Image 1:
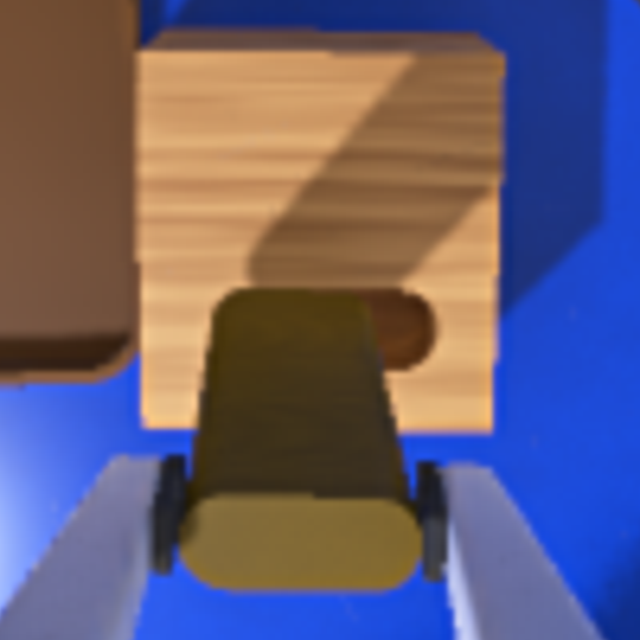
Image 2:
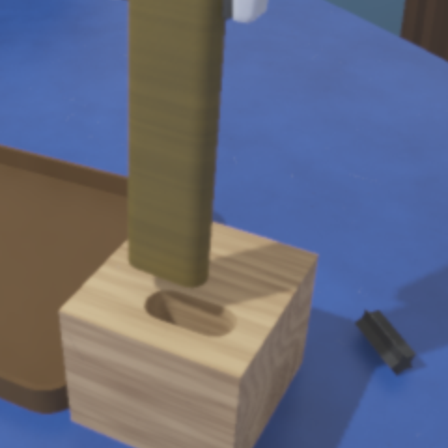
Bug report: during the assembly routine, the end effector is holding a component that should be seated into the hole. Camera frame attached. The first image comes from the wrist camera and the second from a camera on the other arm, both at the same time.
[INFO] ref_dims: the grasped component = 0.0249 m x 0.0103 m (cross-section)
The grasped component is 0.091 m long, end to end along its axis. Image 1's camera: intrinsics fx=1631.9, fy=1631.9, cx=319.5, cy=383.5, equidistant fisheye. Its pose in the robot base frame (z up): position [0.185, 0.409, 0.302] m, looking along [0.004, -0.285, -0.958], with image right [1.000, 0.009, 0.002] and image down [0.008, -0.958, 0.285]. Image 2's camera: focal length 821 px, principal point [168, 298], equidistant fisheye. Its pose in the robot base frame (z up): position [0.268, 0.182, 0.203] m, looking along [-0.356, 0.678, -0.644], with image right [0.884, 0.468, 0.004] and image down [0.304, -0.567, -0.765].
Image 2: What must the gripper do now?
Move the component 6.6 mm to the right and 7.7 mm nearer to the camera. Then guide it straight in.
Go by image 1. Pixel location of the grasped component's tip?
[291, 321]
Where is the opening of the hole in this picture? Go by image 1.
[350, 329]
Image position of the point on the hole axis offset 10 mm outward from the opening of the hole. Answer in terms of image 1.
[352, 346]
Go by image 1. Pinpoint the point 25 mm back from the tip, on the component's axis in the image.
[293, 366]
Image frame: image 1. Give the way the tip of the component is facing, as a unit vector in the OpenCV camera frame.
[-0.03, -0.28, 0.96]
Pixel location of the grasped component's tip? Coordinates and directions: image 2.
[167, 268]
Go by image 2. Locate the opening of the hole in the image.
[190, 312]
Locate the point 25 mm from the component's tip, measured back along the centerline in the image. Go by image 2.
[170, 195]
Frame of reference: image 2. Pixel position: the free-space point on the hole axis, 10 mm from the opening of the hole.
[190, 285]
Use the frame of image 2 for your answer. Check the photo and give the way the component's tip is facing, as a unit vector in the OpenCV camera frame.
[-0.03, 0.76, 0.65]
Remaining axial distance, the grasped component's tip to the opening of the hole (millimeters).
10.2 mm
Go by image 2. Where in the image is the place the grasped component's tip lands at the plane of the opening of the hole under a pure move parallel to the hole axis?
[167, 295]
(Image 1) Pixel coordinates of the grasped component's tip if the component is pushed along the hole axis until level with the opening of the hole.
[292, 305]
